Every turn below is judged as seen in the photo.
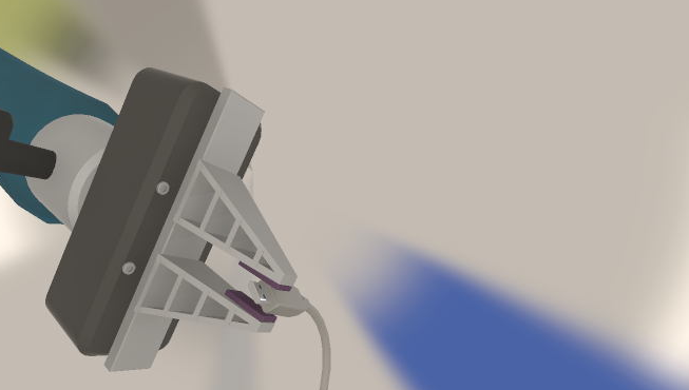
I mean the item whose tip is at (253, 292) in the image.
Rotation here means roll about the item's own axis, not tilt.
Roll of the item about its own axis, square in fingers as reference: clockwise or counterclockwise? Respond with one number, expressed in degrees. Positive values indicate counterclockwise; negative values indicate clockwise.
-31.3
